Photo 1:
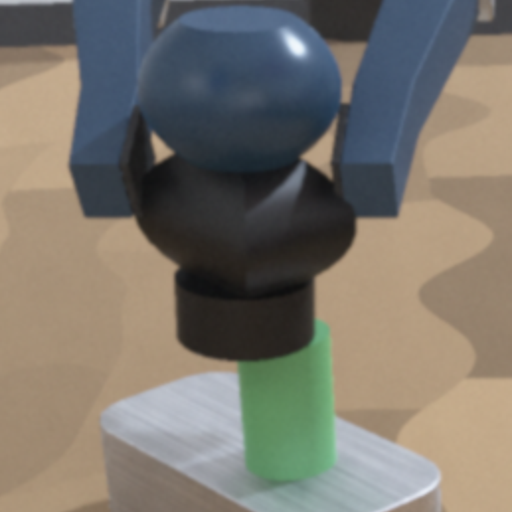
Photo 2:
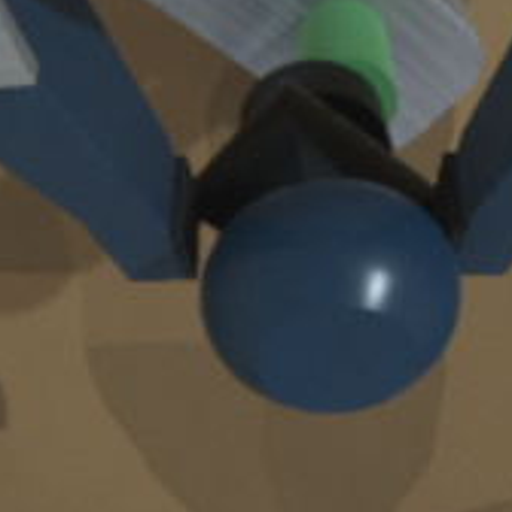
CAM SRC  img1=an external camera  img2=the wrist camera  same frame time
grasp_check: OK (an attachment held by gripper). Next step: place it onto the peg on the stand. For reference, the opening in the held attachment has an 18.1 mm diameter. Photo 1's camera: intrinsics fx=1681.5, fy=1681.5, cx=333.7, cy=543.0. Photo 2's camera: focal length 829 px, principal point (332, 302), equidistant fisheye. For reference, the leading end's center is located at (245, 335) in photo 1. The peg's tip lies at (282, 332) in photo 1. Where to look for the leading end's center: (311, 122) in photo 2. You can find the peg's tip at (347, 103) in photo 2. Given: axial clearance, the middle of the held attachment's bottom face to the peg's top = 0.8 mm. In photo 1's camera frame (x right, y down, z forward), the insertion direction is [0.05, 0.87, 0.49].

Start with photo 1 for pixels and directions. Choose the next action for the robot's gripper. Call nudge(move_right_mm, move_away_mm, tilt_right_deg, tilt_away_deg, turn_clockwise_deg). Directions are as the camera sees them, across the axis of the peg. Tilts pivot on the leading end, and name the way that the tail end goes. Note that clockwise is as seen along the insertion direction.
nudge(6.7, 2.1, -3, 0, 0)
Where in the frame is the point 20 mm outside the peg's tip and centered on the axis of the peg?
(275, 228)
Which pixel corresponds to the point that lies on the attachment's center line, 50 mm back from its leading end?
(239, 59)
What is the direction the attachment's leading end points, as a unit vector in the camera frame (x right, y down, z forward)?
[0.00, 0.87, 0.49]
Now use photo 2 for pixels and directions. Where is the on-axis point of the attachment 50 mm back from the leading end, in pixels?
(333, 325)
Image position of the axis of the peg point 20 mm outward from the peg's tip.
(351, 168)
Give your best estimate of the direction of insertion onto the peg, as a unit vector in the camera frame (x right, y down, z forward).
[-0.02, -0.70, 0.72]
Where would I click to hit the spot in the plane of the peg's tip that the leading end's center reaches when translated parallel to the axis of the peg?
(311, 120)
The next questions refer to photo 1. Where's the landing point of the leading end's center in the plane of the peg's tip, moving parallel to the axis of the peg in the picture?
(246, 339)
